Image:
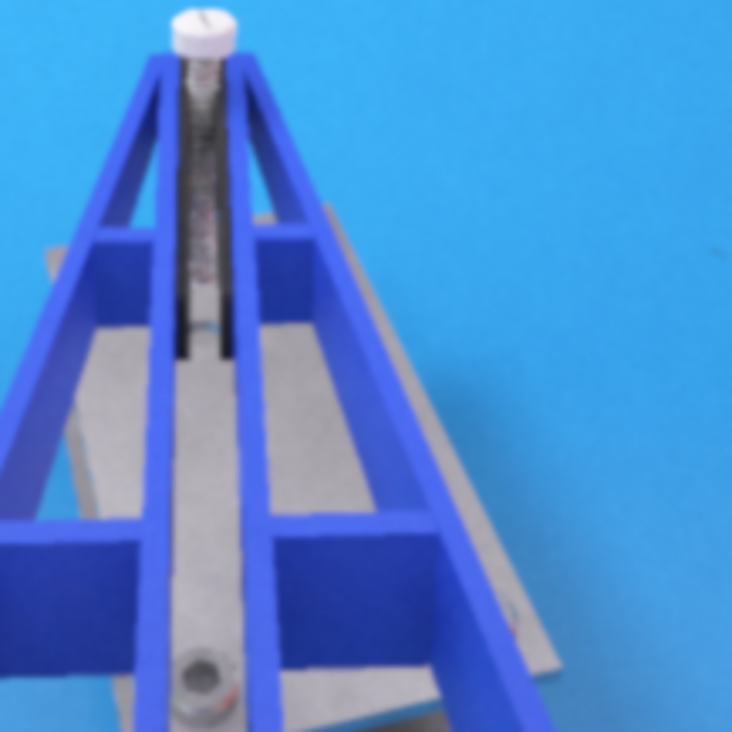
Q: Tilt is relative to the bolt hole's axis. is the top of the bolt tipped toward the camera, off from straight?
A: no

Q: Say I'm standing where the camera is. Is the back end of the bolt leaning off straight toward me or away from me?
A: Away

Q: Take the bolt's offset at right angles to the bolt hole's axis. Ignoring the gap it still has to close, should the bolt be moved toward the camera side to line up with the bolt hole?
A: No

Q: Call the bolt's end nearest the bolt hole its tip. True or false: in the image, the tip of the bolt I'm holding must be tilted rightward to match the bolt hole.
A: True

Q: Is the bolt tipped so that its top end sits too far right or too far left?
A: right
